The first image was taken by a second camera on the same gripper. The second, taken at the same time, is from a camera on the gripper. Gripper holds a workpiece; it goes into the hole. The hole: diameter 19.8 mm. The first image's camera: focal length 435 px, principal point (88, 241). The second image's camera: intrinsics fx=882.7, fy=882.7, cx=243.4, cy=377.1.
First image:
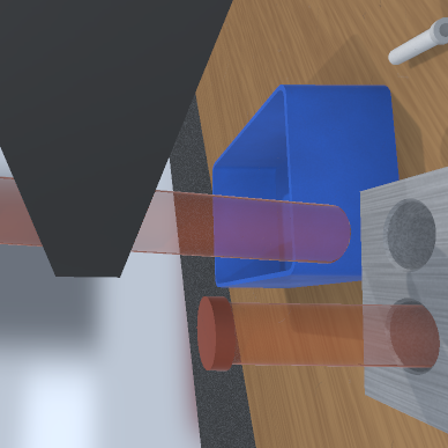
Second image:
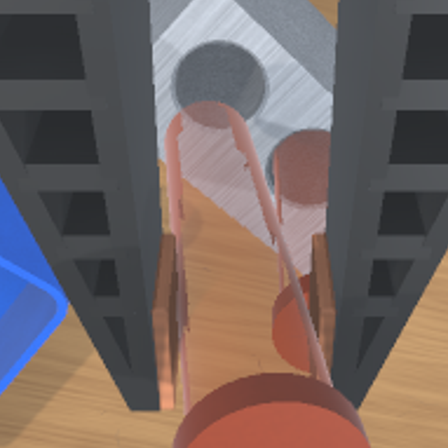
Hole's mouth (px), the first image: (407, 235)
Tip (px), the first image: (330, 234)
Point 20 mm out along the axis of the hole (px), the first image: (338, 234)
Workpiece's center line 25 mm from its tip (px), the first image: (254, 228)
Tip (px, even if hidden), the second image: (207, 142)
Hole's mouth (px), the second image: (219, 89)
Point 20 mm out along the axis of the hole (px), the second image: (217, 133)
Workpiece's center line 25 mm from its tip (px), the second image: (216, 189)
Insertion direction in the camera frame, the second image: [0.00, -0.68, 0.73]
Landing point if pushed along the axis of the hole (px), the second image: (210, 96)
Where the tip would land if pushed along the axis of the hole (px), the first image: (400, 235)

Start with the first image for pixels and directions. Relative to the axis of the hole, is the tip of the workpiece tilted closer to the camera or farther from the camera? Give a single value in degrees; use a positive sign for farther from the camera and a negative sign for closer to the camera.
+10

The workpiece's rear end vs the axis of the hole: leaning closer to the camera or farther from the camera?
Closer

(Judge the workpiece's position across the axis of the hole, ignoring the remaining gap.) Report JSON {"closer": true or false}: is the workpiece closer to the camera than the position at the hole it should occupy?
{"closer": false}

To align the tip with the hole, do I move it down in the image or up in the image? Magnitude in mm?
0 mm
